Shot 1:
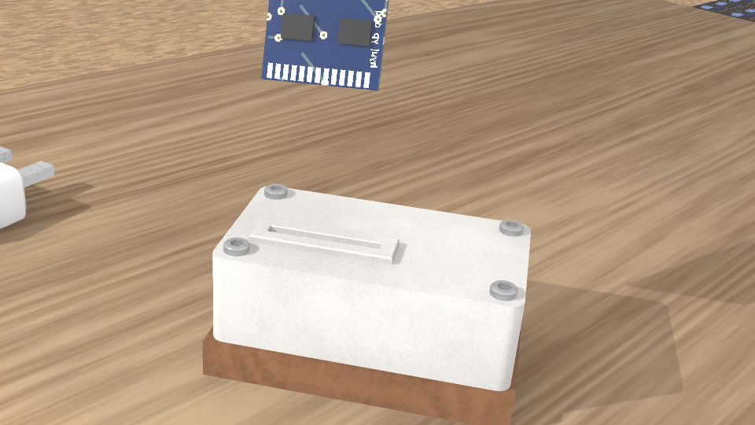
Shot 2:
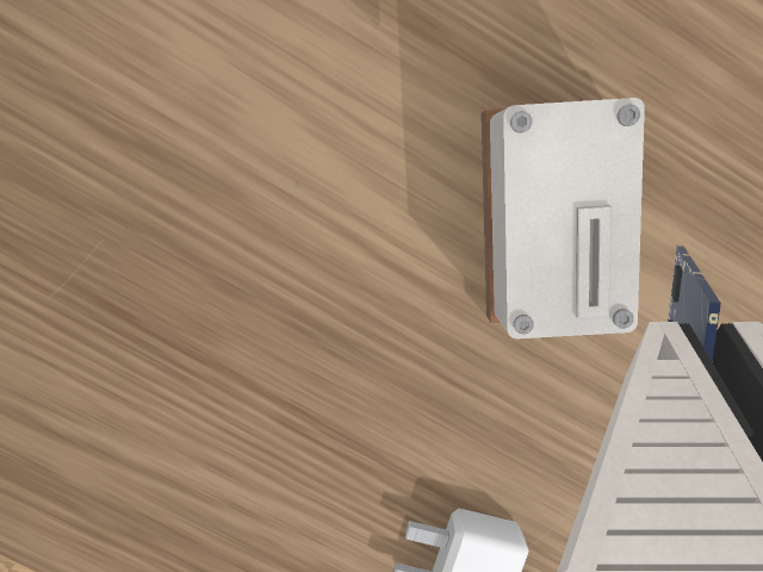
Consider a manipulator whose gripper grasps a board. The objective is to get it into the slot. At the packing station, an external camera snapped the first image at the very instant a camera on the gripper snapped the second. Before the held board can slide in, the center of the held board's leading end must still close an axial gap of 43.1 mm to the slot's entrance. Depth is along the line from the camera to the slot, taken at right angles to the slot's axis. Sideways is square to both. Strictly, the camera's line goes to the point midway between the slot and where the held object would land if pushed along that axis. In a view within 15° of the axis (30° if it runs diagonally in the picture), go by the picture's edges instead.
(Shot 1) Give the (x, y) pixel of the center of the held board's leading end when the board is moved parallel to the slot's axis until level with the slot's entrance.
[311, 243]
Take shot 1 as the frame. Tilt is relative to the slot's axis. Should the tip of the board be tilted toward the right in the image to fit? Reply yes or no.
yes
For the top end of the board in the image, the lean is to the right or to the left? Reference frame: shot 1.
right
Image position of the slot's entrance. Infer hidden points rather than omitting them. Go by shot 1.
[324, 236]
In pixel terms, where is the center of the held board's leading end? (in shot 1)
[319, 85]
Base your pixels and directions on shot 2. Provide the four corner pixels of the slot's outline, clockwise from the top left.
[590, 219], [599, 218], [598, 305], [589, 306]
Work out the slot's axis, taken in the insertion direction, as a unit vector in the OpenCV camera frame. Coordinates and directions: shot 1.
[-0.08, 0.89, 0.44]
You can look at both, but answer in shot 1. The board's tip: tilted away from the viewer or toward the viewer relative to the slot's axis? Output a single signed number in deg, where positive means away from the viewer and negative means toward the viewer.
-22
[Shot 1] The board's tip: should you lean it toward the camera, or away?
away
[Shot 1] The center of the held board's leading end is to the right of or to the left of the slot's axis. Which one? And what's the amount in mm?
3 mm left
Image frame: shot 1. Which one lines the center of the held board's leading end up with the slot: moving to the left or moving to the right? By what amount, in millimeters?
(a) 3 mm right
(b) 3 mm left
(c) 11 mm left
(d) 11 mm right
a
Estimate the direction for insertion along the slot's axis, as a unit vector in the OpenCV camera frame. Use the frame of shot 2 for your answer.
[0.00, -0.20, 0.98]
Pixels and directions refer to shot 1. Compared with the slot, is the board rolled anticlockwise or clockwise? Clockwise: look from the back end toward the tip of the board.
clockwise
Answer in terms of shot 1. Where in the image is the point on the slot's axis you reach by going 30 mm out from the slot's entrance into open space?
[330, 130]
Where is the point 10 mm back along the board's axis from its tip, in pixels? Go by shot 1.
[323, 42]
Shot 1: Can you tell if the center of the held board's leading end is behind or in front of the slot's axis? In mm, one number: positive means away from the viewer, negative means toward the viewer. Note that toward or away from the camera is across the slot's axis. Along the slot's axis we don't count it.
-4
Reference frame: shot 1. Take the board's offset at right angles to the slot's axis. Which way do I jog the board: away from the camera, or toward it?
away
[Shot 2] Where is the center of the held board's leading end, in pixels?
[673, 299]
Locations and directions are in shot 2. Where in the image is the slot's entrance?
[594, 263]
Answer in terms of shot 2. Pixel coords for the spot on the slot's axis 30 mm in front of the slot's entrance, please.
[633, 281]
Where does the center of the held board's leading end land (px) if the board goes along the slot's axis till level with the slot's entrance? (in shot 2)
[608, 269]
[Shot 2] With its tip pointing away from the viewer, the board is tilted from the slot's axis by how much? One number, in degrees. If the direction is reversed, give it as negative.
19
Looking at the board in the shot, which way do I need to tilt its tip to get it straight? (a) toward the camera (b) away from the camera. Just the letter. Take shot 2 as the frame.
a
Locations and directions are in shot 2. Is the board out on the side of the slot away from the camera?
Yes
